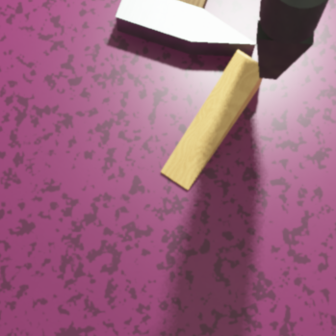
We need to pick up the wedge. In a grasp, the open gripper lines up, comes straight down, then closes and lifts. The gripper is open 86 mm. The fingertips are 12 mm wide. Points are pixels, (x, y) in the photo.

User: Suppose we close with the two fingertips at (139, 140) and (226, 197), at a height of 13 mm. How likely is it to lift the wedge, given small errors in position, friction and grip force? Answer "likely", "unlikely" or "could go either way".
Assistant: unlikely
